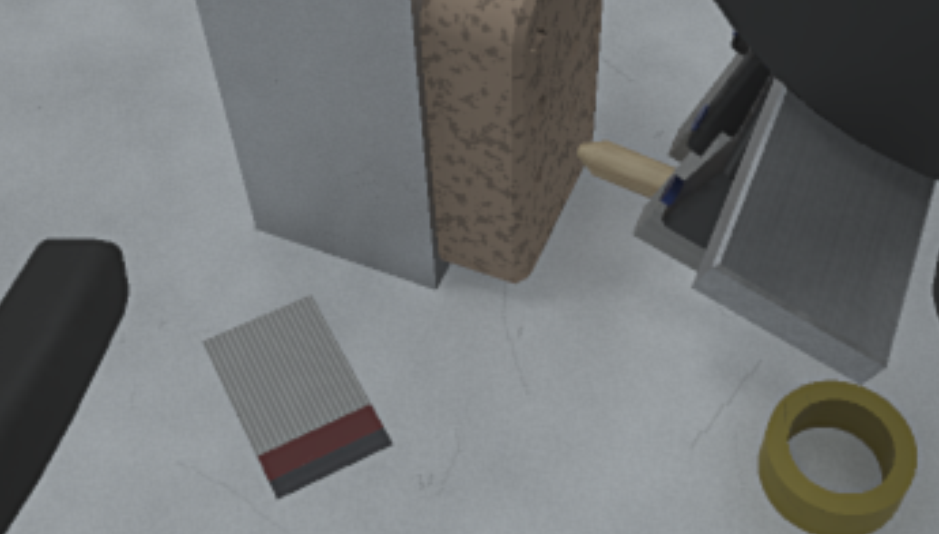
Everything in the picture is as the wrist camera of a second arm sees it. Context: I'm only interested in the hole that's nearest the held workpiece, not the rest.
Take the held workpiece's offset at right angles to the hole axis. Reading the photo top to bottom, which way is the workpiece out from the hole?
Toward the bottom

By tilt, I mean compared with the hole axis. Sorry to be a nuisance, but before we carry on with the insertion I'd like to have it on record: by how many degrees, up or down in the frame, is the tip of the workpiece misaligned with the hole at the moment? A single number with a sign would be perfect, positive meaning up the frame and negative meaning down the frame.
+5.1°
